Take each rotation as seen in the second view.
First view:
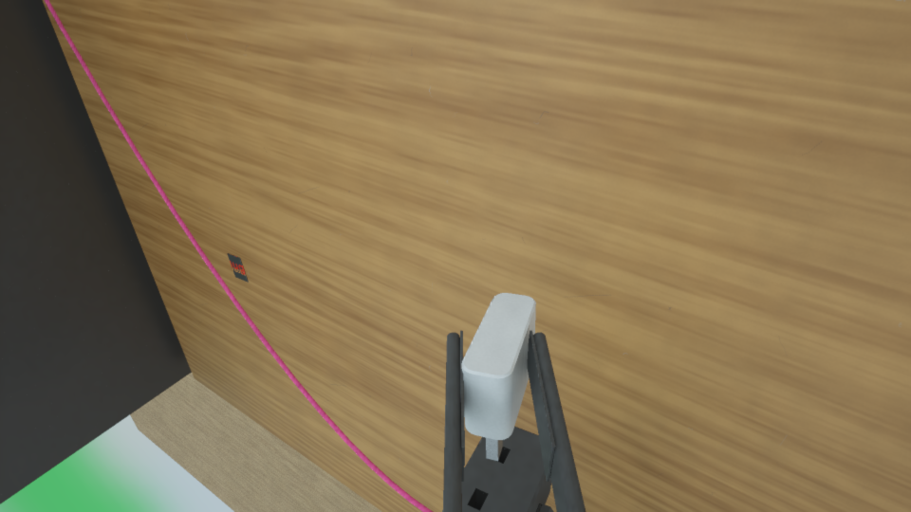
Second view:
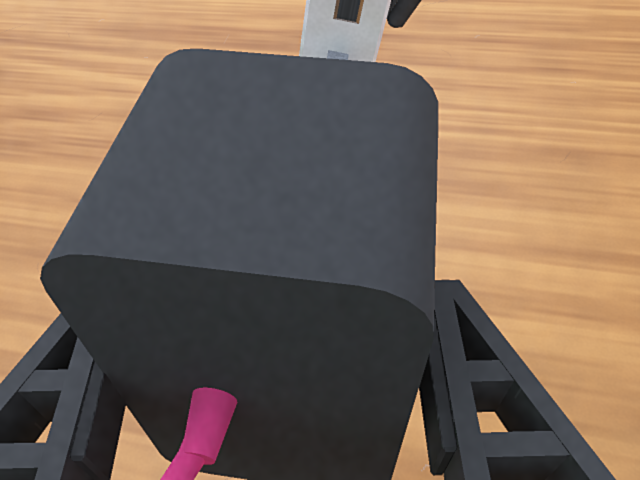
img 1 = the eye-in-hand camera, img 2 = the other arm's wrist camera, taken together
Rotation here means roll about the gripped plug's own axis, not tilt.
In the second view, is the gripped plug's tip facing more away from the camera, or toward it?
Toward

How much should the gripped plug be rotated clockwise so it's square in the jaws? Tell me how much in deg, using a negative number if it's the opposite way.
19

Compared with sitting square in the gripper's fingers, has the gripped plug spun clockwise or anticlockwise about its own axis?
Anticlockwise
